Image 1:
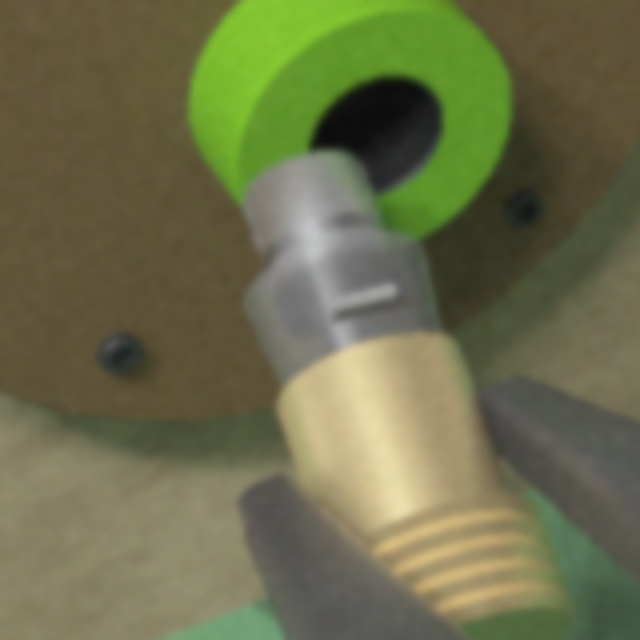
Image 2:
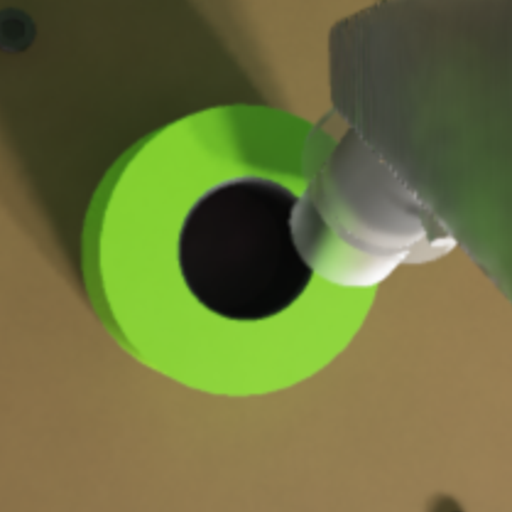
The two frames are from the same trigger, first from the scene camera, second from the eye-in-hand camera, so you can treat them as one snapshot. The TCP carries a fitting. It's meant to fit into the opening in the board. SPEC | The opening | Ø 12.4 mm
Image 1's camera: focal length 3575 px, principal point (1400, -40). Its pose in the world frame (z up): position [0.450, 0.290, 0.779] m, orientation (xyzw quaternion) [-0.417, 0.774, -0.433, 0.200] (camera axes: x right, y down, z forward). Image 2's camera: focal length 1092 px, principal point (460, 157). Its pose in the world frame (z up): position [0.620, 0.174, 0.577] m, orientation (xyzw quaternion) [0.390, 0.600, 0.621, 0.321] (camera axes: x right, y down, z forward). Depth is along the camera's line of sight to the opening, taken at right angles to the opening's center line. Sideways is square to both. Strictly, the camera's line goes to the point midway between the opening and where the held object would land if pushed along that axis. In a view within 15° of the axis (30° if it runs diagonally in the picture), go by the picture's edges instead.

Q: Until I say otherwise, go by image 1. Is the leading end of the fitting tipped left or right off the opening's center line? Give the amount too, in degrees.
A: 17° right
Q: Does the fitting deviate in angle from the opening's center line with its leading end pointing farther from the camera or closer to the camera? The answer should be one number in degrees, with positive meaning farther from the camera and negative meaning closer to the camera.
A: -23
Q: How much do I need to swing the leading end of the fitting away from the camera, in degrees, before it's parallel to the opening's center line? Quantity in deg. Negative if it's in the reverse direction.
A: +23
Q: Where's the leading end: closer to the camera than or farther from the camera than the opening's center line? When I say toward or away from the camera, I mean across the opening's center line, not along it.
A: closer
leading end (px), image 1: (302, 182)
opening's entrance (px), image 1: (377, 136)
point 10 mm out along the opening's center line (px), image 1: (423, 191)
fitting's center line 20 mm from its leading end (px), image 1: (368, 375)
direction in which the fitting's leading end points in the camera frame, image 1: [-0.41, -0.83, 0.39]
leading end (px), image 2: (343, 235)
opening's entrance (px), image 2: (249, 248)
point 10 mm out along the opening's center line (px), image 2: (284, 249)
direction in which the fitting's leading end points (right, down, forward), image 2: [-0.46, 0.52, 0.71]
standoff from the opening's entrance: 0.26 cm
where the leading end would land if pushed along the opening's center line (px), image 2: (333, 235)
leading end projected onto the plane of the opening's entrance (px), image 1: (290, 168)
